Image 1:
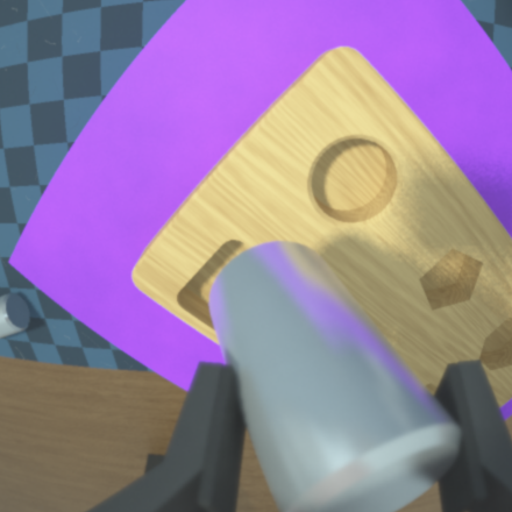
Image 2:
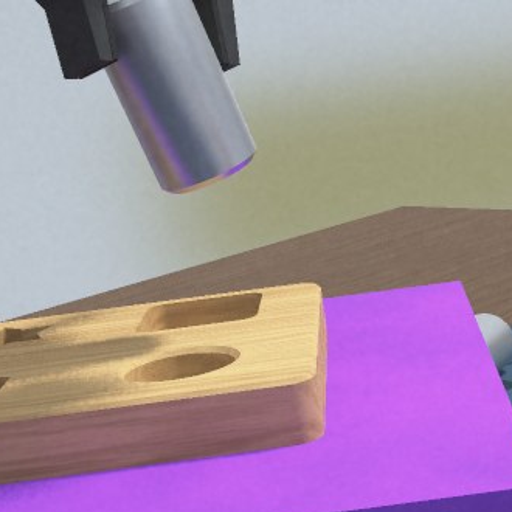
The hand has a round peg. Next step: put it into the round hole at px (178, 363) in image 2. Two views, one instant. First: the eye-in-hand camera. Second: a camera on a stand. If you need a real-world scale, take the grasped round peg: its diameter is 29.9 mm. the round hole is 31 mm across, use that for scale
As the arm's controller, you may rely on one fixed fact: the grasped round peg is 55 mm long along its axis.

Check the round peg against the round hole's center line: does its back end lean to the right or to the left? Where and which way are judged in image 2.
left
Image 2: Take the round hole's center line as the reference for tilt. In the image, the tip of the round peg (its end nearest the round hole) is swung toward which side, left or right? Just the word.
right
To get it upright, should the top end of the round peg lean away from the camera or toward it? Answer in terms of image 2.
away
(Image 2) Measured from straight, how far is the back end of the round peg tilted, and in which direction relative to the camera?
5.3°, toward the camera
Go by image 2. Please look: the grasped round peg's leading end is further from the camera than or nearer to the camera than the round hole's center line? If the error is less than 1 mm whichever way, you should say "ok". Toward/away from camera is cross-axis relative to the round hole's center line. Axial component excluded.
further
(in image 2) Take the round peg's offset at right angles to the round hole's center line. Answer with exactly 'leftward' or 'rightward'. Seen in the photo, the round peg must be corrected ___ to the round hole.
leftward
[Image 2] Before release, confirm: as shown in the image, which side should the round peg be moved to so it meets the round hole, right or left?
Left
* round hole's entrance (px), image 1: (356, 183)
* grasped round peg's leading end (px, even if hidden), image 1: (269, 291)
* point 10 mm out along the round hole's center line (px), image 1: (363, 192)
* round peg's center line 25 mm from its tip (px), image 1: (308, 365)
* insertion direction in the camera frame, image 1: [-0.14, -0.37, 0.92]
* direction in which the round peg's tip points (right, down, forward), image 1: [-0.39, -0.43, 0.82]
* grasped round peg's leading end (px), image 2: (211, 173)
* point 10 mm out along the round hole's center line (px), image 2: (172, 328)
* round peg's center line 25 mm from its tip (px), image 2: (174, 93)
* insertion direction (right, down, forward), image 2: [0.12, 0.95, 0.28]
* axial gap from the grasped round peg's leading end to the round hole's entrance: 46.8 mm
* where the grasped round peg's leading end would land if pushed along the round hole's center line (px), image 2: (237, 329)
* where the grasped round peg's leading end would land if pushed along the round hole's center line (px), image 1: (266, 218)
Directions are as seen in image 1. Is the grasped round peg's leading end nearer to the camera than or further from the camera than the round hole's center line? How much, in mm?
further, 1.1 mm
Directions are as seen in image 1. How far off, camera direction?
1.1 mm too far from the camera.
